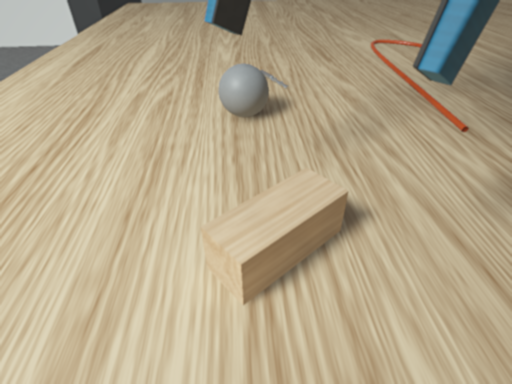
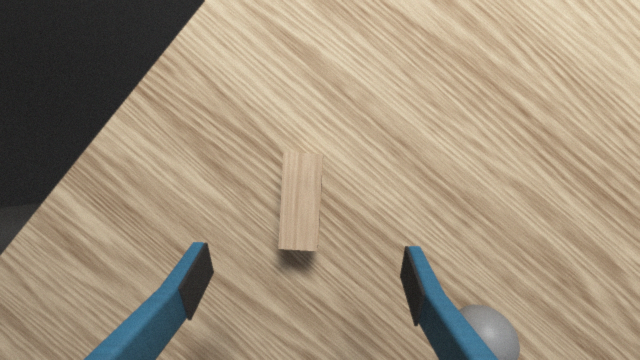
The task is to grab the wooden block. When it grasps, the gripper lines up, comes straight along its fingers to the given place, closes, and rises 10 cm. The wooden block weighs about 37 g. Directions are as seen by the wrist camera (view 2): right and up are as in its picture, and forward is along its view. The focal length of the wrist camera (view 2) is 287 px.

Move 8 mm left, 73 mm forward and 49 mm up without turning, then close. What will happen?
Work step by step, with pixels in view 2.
Open fingertips: [236, 168] and [363, 169]
Their height above the table: 23 mm
Way in: clear.
The fingers overlap it by 11 mm from their tips.
Width at the pads: 28 mm
Once gripped, the pads press on it head-on.
Weight: about 37 g
Center of mass: [302, 199]
The pads can hold that.
Answer: It's held firmly, and lifts cleanly.

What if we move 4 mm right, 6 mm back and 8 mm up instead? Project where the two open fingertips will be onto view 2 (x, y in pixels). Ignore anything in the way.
[214, 243] and [413, 247]

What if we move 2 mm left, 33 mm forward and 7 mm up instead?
[228, 232] and [383, 235]
